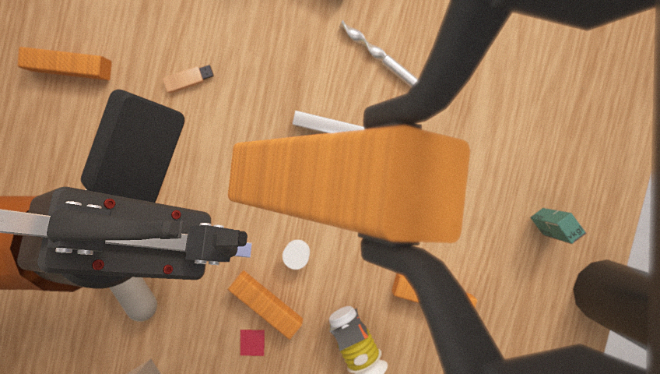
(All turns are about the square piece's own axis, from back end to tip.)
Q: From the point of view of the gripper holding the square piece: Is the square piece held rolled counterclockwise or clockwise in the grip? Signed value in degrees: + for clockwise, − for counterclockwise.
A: 5
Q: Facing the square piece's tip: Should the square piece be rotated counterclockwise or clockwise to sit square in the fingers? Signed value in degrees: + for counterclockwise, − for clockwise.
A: -5
